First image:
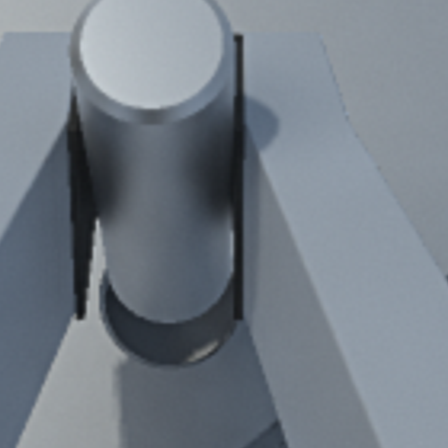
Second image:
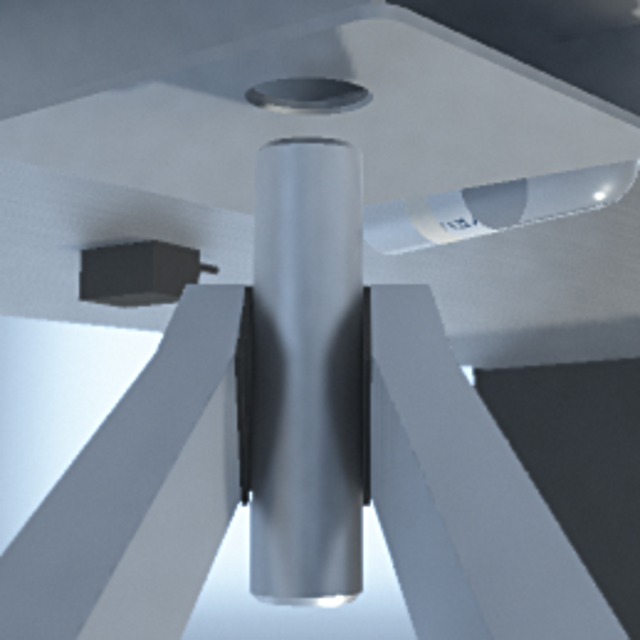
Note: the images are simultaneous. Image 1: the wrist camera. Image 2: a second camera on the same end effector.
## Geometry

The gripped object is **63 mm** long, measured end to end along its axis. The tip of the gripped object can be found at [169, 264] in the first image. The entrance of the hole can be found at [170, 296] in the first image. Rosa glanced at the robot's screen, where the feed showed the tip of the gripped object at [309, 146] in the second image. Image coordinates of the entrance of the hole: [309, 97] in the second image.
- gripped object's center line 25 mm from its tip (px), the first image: [163, 190]
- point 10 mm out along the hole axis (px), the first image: [168, 275]
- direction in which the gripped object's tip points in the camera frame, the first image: [0.00, 0.51, 0.86]
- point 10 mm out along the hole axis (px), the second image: [308, 165]
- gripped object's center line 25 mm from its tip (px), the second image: [307, 321]
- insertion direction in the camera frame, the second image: [0.00, -0.97, 0.23]
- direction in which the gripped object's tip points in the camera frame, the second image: [0.00, -0.98, 0.17]
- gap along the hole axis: 6.8 mm
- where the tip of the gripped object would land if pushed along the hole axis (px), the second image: [309, 101]
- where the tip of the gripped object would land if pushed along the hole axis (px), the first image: [171, 278]
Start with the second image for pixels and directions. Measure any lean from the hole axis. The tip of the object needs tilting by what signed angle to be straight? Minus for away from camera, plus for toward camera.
-3.1°
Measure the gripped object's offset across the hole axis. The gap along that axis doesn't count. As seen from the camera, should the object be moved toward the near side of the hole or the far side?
near
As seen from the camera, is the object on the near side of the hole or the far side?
far
